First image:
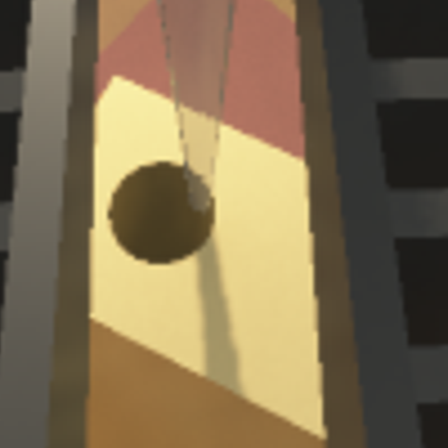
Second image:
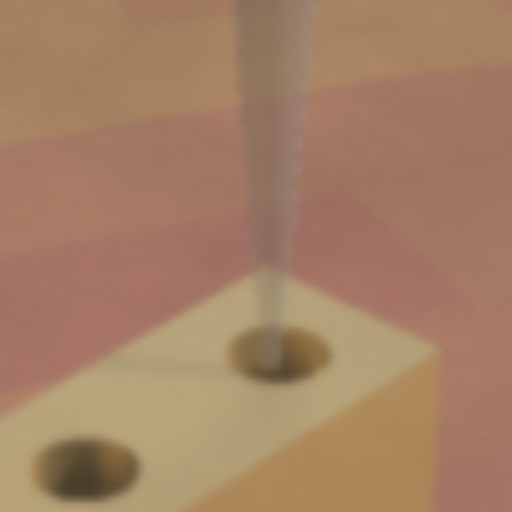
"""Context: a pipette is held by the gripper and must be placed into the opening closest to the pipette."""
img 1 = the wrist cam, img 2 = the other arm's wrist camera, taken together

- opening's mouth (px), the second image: (277, 354)
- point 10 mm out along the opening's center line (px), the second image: (278, 262)
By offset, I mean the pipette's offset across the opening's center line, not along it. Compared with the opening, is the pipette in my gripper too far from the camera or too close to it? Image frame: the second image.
It's too close to the camera.
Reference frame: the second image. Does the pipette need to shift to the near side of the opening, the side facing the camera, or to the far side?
far
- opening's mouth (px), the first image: (162, 211)
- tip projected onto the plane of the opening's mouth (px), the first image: (201, 209)
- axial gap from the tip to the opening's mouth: 1 mm
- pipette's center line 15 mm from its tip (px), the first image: (199, 111)
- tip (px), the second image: (269, 364)
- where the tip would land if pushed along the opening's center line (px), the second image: (269, 375)
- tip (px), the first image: (200, 202)
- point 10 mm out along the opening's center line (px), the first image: (159, 152)
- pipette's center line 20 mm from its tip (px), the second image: (271, 173)
